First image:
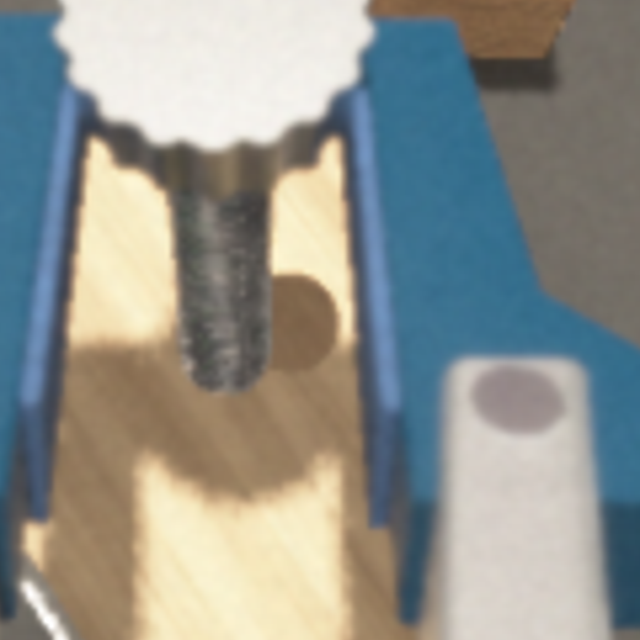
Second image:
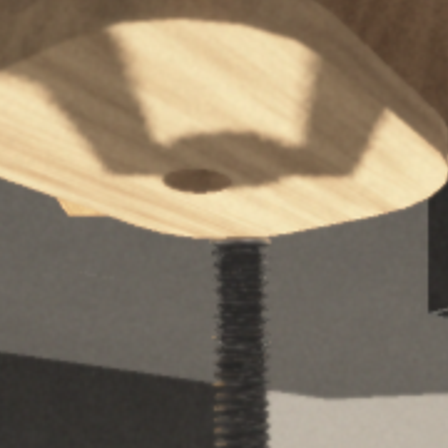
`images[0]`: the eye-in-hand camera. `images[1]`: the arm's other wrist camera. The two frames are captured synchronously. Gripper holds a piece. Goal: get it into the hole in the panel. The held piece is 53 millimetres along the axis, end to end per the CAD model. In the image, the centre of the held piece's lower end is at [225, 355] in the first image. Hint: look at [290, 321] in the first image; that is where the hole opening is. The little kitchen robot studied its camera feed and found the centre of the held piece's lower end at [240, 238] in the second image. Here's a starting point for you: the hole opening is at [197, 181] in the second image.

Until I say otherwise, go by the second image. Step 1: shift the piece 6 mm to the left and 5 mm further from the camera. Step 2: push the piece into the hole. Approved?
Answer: No. Tilt the piece's tail end 11.6° nearer to the camera, pivoting on its tip. Then make that move, and push it straight in.
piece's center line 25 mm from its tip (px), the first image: [221, 223]
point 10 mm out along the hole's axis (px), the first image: [293, 296]
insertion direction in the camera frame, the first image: [0.00, 0.41, 0.91]
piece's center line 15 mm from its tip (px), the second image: [241, 355]
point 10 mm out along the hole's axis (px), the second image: [197, 256]
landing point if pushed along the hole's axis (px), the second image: [240, 168]
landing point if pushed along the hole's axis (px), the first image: [225, 374]
